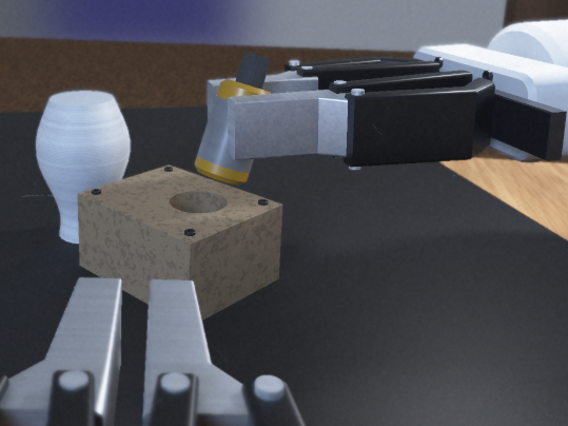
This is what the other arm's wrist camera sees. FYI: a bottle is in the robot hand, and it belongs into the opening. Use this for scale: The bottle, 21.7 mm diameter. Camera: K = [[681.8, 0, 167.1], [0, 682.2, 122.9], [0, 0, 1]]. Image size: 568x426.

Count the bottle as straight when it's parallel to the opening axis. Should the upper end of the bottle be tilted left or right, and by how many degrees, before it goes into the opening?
Left, 16 degrees
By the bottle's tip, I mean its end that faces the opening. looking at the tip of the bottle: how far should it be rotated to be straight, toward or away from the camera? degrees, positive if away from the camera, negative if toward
+12°
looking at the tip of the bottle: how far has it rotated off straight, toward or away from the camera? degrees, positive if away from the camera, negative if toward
-12°
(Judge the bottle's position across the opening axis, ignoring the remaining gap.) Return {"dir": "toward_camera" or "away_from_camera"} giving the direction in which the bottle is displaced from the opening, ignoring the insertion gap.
{"dir": "away_from_camera"}
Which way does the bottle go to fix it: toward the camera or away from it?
Toward the camera, 3.5 mm.
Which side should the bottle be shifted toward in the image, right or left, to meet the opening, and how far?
Left, 8.0 mm
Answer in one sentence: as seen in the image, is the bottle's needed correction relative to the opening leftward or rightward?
Its needed correction is leftward.
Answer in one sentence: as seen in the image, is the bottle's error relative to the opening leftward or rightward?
Its error is rightward.
